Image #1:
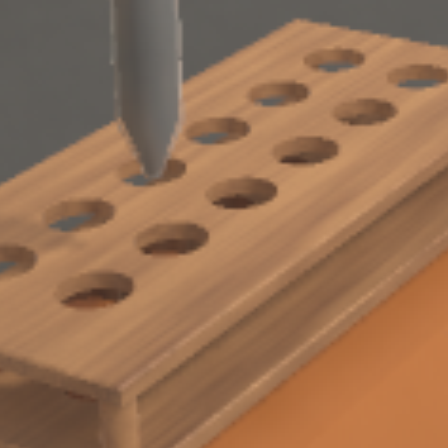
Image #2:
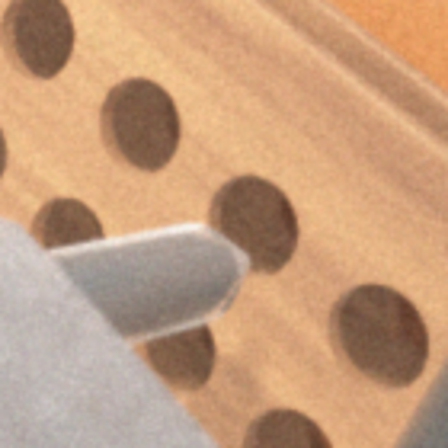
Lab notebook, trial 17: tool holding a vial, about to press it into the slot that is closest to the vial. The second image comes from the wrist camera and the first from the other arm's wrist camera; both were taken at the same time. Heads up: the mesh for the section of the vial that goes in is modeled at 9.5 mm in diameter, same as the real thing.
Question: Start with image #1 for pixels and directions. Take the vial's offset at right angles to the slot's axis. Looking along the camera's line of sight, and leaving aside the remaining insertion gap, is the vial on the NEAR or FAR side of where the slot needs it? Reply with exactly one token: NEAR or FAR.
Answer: NEAR
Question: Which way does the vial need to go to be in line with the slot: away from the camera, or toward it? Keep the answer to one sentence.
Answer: It needs to go away from the camera.
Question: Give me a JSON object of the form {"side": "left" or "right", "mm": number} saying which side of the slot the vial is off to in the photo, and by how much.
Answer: {"side": "left", "mm": 2.0}
